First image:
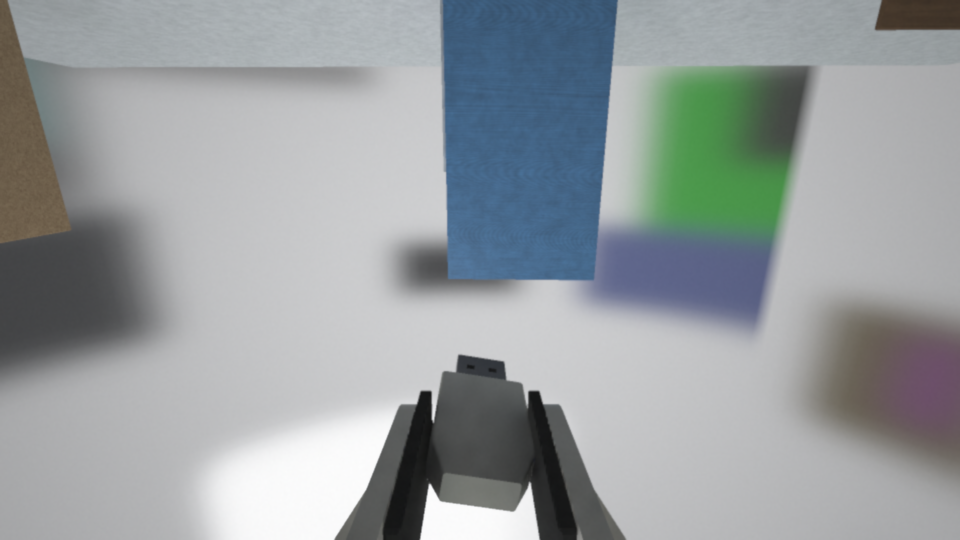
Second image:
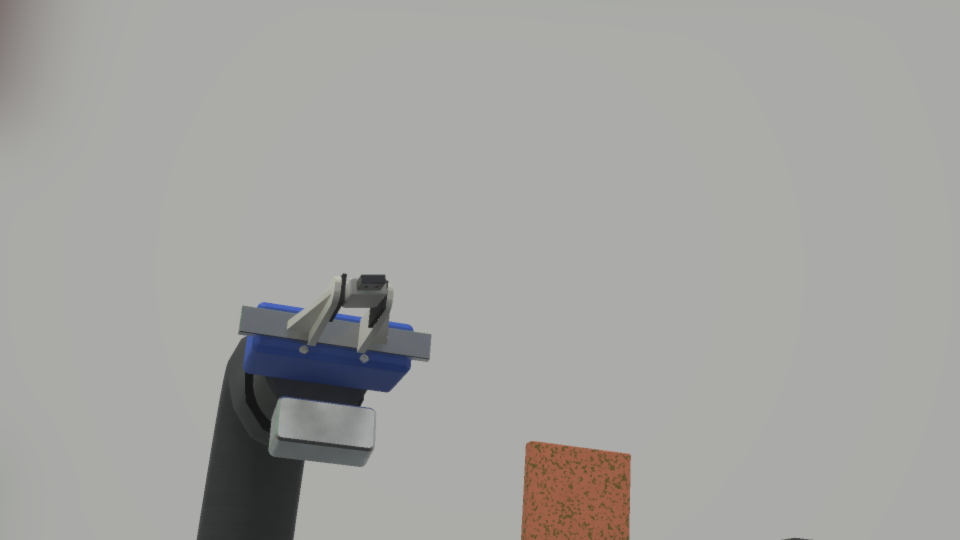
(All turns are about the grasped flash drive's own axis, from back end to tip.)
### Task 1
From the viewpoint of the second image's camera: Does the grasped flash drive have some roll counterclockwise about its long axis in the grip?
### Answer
Yes
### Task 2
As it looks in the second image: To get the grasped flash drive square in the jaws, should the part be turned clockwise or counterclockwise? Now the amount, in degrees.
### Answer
Clockwise, 10 degrees
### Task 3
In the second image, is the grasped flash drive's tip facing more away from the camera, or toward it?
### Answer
Toward
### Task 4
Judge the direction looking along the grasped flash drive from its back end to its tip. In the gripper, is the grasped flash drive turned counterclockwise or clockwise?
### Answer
Clockwise
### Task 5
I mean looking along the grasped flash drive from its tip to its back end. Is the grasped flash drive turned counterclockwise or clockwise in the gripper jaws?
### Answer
Counterclockwise
